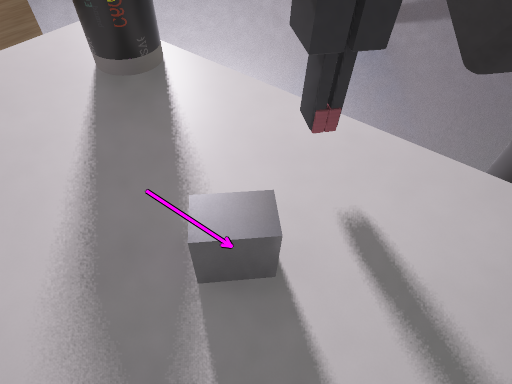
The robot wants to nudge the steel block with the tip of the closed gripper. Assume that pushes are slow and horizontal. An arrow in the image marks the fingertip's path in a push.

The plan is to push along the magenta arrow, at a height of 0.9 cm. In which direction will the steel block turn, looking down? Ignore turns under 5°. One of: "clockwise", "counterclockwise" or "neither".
counterclockwise
